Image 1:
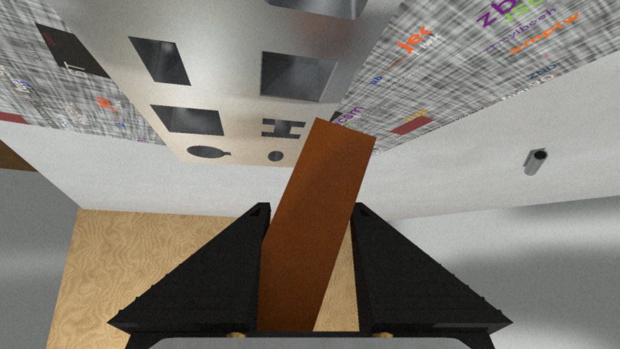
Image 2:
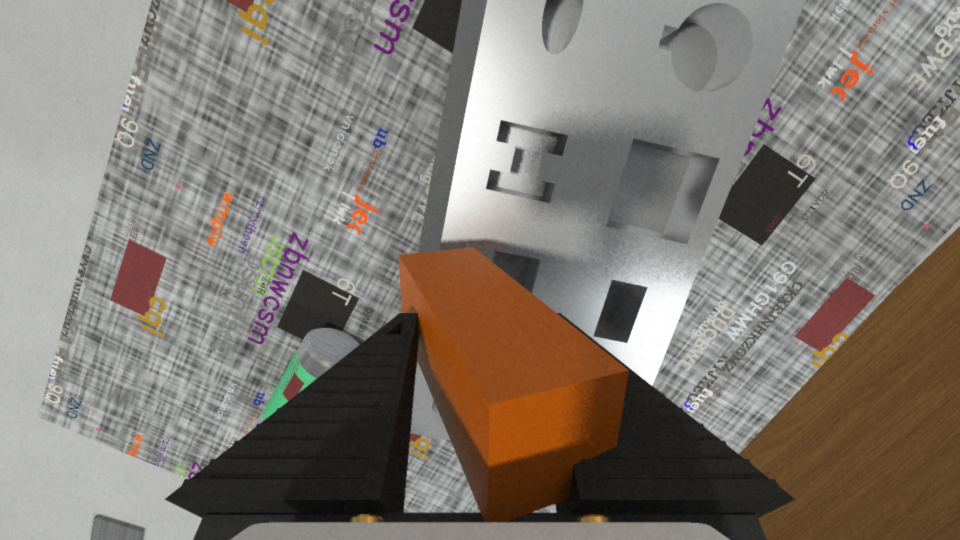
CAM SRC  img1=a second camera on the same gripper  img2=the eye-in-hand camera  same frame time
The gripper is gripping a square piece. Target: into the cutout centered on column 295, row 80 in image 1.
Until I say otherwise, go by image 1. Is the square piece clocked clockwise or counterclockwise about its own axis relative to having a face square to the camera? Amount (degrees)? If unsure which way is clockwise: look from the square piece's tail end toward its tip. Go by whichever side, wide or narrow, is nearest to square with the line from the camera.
counterclockwise, 2°
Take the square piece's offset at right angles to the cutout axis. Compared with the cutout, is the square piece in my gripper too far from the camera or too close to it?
It's too far from the camera.
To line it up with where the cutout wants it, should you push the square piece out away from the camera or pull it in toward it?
Pull in
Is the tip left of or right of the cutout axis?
right
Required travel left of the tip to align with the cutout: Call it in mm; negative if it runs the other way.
21
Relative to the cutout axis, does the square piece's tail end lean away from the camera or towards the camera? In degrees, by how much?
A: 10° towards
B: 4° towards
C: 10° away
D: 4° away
B
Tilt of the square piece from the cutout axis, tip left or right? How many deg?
right, 22°
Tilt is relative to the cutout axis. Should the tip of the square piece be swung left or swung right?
It should be swung left.
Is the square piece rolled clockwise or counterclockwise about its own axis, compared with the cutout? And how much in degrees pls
counterclockwise, 12°
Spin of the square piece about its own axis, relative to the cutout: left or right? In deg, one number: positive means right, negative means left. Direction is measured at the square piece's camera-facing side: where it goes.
-12
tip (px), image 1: (341, 141)
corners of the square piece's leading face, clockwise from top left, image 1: (316, 117), (376, 137), (363, 161), (314, 144)
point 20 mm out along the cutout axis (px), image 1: (294, 119)
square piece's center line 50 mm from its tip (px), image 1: (303, 244)
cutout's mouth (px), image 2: (496, 286)
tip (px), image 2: (438, 286)
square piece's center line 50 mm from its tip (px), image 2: (491, 359)
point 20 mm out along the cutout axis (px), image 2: (497, 303)
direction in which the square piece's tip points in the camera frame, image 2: [-0.36, -0.32, 0.88]
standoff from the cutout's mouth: 27 mm
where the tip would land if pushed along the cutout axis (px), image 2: (445, 265)
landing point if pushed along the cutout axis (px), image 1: (339, 91)
